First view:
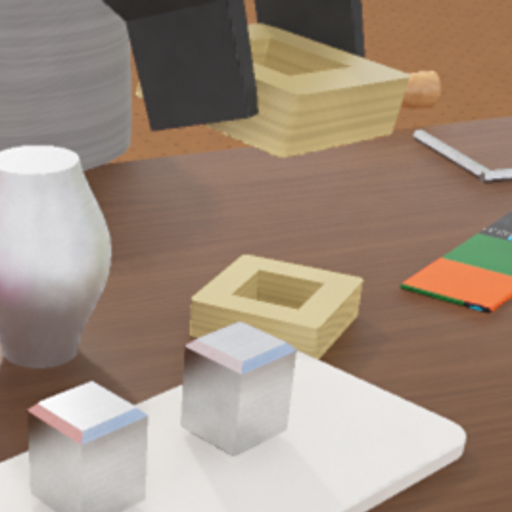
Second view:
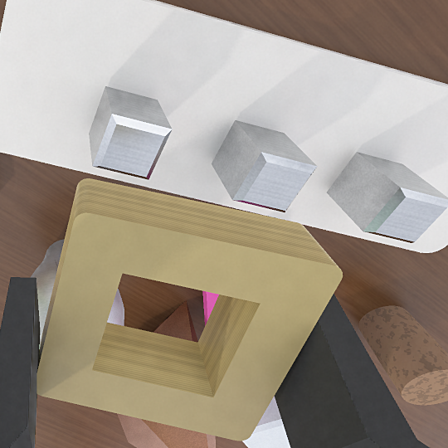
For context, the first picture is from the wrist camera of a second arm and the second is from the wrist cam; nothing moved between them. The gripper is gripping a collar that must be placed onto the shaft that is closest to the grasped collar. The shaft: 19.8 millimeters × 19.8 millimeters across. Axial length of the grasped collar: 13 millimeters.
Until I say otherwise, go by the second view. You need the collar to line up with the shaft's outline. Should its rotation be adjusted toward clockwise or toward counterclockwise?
It should be adjusted toward clockwise.
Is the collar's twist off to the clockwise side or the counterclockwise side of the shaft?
counterclockwise
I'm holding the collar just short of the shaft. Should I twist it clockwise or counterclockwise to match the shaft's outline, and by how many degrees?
Clockwise, 5 degrees.
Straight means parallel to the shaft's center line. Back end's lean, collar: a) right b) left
b
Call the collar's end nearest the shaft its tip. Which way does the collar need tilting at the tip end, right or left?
Left
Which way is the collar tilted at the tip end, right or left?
Right
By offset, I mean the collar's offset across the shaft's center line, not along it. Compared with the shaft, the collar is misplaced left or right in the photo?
Left
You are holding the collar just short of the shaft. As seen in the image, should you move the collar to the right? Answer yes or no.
Yes
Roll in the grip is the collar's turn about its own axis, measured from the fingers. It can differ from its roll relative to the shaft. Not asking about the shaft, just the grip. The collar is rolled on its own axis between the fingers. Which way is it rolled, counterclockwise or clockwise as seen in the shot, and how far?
Clockwise, 10°
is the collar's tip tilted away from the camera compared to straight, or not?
yes
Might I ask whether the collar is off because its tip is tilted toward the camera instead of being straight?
No
